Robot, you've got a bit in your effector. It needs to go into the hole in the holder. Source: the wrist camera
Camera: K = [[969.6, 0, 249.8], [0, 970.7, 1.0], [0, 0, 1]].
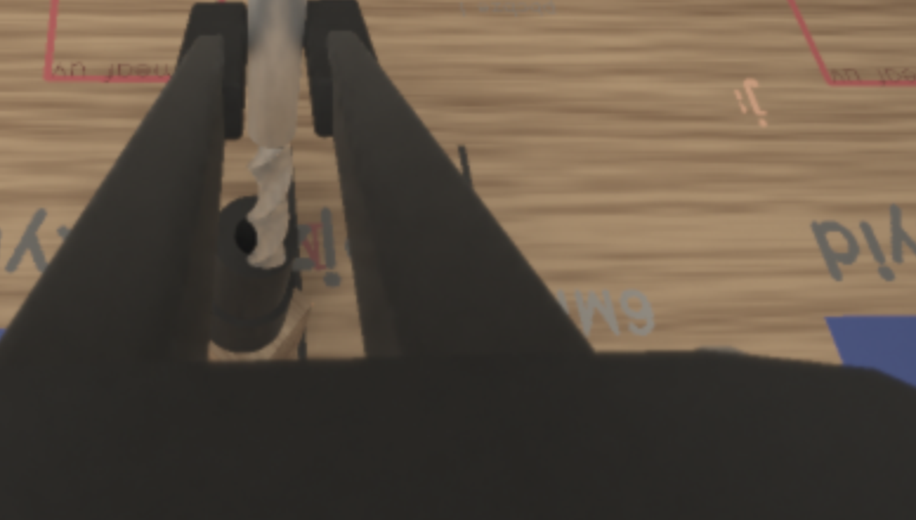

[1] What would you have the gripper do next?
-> Tilt the bit's upper end 4° to the right, pivoting on its bottom. Move the bit 0.33 cm to the left and 0.59 cm away from the viewer. Then push it straight in.
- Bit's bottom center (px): x=265, y=259
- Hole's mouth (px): x=255, y=235
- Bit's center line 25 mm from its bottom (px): x=268, y=208
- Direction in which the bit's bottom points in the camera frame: [0.00, 0.61, 0.79]
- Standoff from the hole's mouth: 0.23 cm
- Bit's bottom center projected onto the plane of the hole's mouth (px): x=264, y=263
